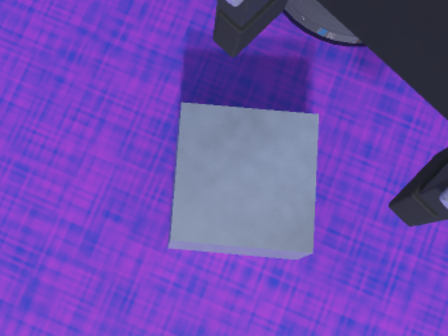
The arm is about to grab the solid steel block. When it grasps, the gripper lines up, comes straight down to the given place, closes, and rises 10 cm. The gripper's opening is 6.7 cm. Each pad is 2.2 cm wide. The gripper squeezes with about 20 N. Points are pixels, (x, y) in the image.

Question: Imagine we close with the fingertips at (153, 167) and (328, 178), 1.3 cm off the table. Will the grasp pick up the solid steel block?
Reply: Yes
